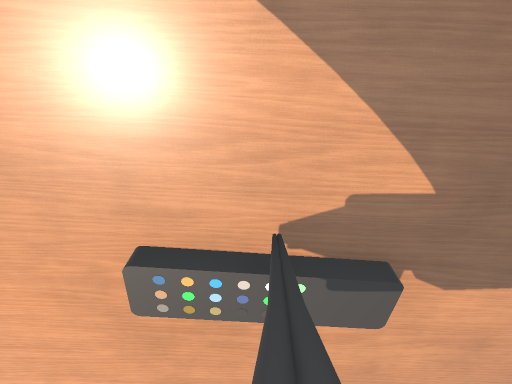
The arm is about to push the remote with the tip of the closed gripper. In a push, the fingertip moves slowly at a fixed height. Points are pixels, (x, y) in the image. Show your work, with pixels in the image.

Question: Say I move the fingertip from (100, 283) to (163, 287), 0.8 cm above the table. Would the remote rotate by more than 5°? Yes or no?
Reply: Center of mass: (262, 288)
Looking along the push, its line passes 0.4 cm right of the center of mass.
That leaves almost no lever to turn it.
Answer: No
